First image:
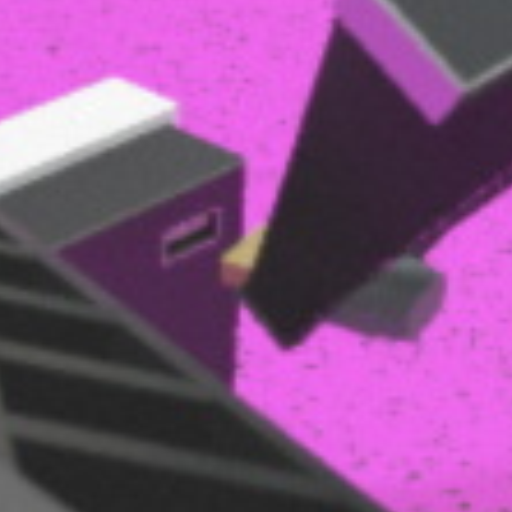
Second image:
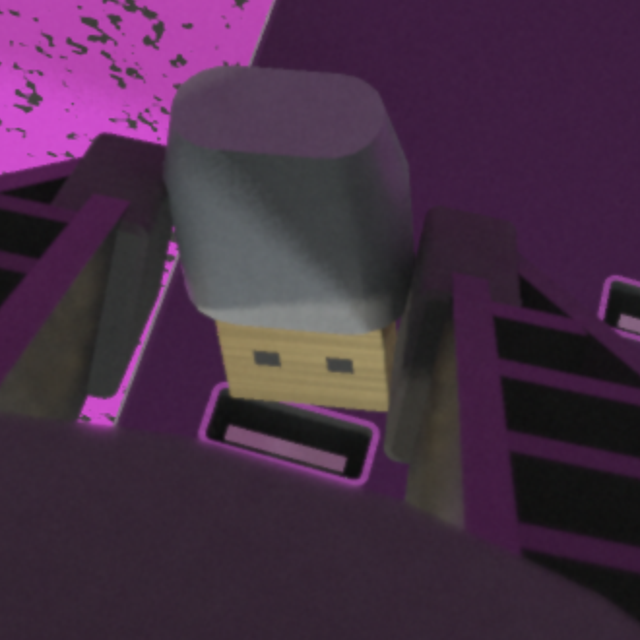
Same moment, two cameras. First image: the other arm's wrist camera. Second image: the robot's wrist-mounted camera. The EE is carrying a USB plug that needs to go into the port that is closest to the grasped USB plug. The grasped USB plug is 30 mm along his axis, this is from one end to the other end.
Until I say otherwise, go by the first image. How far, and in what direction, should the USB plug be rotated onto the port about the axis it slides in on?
4 degrees clockwise
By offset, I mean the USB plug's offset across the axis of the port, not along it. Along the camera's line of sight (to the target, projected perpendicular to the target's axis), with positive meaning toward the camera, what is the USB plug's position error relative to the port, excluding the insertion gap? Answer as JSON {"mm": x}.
{"mm": 2.1}
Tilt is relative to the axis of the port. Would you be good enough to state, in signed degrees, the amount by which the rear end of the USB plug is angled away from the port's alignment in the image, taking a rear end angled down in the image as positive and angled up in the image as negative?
-9°
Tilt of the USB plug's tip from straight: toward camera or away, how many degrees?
Toward, 8°
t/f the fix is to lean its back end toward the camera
true
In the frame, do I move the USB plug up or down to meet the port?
down
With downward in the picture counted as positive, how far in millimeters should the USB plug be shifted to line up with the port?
+1.1 mm
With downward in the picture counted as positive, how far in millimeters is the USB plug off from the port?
-1.1 mm
